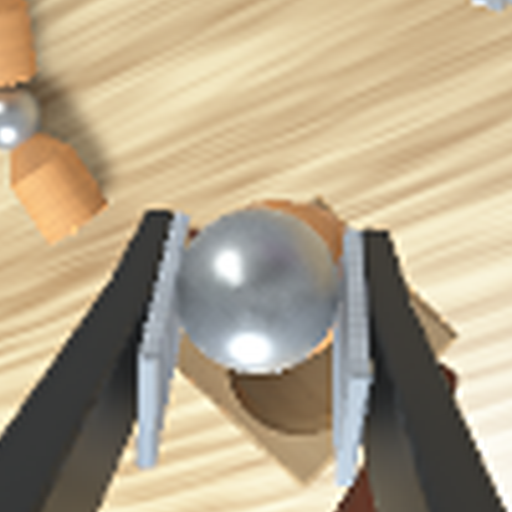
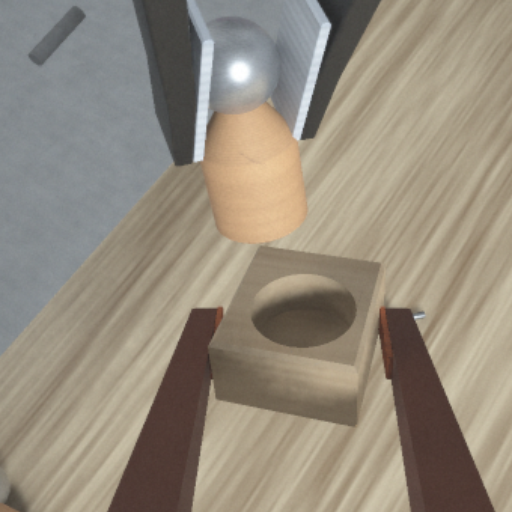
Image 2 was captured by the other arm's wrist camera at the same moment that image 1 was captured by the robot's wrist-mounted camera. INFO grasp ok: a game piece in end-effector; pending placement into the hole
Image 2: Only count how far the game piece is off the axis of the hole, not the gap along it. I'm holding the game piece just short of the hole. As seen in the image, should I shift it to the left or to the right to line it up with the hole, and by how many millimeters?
To the right, 9.4 mm
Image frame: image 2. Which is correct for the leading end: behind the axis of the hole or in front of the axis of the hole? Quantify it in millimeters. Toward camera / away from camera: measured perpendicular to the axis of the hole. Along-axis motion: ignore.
Behind, 16.1 mm
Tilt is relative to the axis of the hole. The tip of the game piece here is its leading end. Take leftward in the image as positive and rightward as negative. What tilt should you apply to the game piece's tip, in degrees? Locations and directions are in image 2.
6°
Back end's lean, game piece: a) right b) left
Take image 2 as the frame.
b
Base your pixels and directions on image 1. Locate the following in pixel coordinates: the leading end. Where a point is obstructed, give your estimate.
(291, 274)
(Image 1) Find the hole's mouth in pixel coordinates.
(301, 363)
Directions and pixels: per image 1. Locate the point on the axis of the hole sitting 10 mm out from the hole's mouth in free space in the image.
(300, 373)
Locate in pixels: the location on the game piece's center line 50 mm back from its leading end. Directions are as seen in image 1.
(248, 294)
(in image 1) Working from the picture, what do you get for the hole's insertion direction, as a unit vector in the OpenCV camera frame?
[0.06, 0.01, 1.00]
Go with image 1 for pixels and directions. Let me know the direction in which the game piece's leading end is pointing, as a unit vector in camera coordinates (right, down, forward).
[0.14, 0.06, 0.99]
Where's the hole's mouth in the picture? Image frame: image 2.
(303, 308)
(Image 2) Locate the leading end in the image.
(261, 215)
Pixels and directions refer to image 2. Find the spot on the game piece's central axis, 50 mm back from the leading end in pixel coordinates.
(225, 32)
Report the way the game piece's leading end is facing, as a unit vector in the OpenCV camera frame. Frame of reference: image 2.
[0.13, 0.81, 0.57]
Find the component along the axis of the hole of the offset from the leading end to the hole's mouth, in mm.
18.6 mm
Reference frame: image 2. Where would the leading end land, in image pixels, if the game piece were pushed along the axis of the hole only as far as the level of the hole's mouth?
(265, 270)
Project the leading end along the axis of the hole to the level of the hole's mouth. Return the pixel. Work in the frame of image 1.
(294, 264)
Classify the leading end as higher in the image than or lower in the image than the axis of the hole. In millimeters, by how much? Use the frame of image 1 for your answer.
Higher, 18.6 mm
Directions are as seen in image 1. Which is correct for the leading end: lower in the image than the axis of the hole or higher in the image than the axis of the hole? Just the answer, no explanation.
Higher
